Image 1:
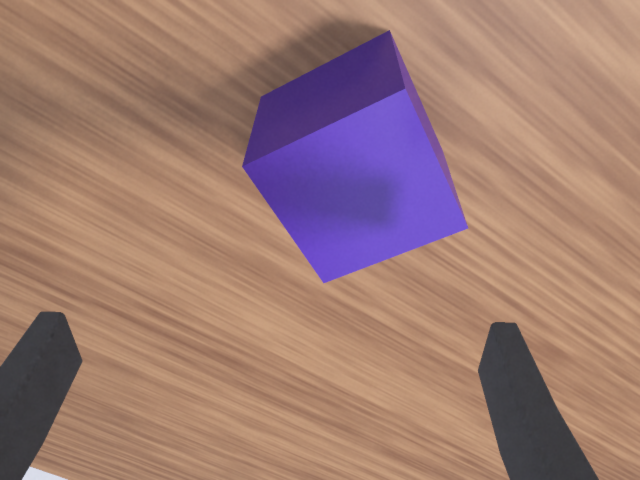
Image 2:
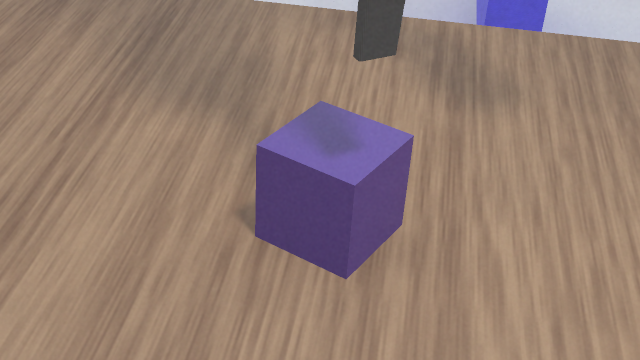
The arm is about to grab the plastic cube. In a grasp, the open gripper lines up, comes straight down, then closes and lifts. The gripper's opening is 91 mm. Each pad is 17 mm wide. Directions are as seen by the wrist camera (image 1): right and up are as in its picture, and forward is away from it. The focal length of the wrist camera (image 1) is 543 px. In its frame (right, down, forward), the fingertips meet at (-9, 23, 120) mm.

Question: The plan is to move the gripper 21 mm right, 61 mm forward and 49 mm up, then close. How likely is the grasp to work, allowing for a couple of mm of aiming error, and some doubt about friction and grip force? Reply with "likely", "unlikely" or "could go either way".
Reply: likely

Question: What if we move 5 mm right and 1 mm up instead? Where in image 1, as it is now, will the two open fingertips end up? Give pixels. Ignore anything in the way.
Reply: (94, 333) and (504, 342)

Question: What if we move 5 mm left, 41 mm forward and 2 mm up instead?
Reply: (119, 307) and (424, 315)
